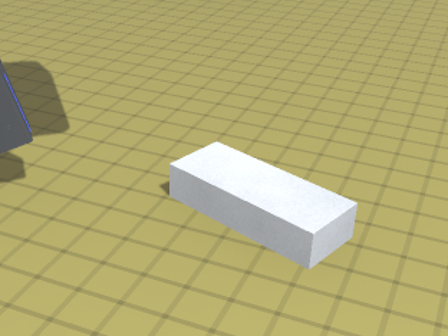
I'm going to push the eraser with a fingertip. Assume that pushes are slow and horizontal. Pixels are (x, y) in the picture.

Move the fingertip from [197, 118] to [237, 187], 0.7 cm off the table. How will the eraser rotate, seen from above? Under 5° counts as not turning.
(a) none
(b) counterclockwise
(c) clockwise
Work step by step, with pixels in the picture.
In the picture, it goes mostly down.
The center of mass is at [258, 199].
The push's line passes left of the center of mass.
Pushing down, left of the center of mass, turns it counterclockwise.
Answer: b
